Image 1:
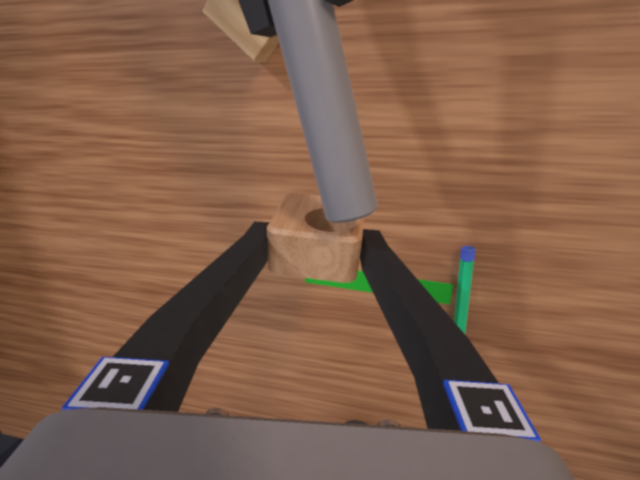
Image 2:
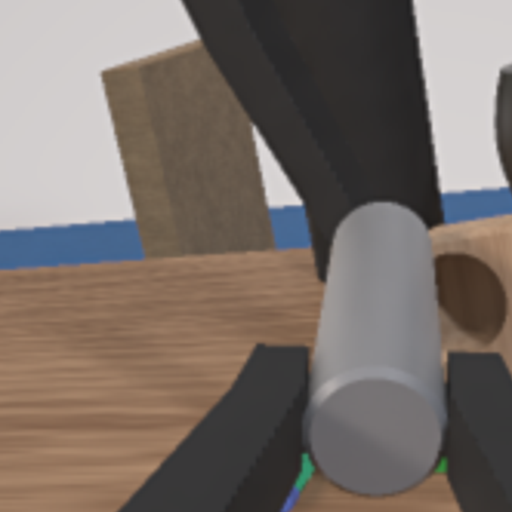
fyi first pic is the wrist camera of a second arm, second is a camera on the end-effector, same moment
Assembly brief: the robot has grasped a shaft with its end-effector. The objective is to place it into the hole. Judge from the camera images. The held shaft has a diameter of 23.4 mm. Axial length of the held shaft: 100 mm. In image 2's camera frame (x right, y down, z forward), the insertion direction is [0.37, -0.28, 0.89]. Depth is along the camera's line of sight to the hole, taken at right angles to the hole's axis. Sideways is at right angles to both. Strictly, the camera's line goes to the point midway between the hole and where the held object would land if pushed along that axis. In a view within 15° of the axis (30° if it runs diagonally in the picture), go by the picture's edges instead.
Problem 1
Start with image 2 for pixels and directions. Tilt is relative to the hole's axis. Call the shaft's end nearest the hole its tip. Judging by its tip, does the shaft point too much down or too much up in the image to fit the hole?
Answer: up
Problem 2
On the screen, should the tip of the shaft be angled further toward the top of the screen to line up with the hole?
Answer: No
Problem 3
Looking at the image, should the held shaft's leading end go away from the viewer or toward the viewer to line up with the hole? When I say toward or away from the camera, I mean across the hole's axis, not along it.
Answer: toward
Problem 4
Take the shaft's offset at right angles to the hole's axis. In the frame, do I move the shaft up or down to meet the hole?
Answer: down
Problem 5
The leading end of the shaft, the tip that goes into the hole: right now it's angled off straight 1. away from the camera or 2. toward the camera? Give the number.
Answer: 1
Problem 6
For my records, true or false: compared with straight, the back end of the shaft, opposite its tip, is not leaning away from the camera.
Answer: True
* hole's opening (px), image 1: (330, 219)
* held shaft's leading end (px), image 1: (352, 214)
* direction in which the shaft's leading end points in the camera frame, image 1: [0.25, 0.93, 0.27]
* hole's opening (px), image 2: (457, 303)
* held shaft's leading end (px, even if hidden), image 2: (382, 249)
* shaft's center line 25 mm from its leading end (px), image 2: (381, 283)
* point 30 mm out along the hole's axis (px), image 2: (412, 331)
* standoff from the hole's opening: 12.6 mm
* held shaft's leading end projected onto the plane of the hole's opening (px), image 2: (402, 240)
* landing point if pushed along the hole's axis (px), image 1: (349, 239)
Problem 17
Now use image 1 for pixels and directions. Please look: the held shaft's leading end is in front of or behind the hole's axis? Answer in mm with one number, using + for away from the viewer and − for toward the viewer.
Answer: -18.0
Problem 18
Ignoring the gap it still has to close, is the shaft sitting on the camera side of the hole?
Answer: Yes
